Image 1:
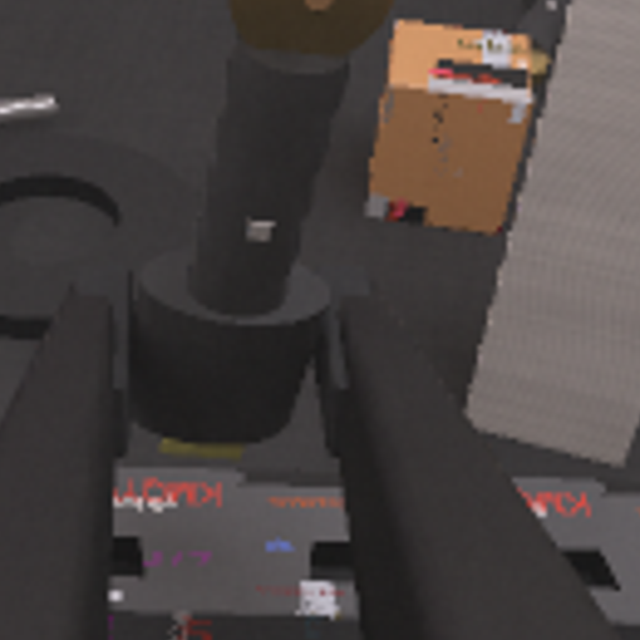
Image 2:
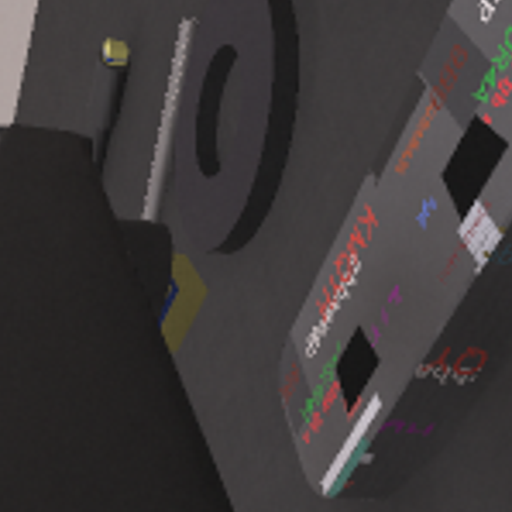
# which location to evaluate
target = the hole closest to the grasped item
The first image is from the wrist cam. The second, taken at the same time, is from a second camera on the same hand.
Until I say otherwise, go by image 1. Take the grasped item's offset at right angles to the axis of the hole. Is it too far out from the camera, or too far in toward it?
Too far in toward the camera, 1.9 mm.
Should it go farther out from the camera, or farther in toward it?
Farther out from the camera, 1.9 mm.
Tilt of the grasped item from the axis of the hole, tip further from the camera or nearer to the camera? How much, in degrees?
further, 9°
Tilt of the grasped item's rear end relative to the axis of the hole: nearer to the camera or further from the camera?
nearer
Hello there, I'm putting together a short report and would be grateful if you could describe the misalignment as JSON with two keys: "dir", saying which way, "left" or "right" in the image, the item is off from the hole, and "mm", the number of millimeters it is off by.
{"dir": "right", "mm": 10.6}
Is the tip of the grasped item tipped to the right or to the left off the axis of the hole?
left
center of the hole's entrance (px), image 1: [109, 555]
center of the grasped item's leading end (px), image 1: [199, 435]
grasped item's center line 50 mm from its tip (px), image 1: [279, 107]
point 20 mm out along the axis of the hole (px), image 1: [110, 449]
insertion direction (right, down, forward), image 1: [-0.04, 0.78, 0.63]
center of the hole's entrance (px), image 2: [355, 366]
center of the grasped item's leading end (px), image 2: [184, 300]
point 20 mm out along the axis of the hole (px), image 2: [199, 353]
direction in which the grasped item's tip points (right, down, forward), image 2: [0.93, 0.09, 0.35]
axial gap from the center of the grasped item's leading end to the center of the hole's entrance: 25.2 mm
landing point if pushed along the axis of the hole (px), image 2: [396, 320]
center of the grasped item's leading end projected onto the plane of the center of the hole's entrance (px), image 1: [189, 571]
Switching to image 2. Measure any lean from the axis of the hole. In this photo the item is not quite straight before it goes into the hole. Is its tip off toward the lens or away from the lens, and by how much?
Away from the lens, 10°
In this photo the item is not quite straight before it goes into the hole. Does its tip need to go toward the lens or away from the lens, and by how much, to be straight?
Toward the lens, 10°
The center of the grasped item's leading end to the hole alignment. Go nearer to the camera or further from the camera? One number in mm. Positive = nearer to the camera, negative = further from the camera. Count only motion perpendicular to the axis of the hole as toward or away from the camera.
-9.1
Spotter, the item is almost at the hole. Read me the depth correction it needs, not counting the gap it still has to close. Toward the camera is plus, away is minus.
-9.1 mm
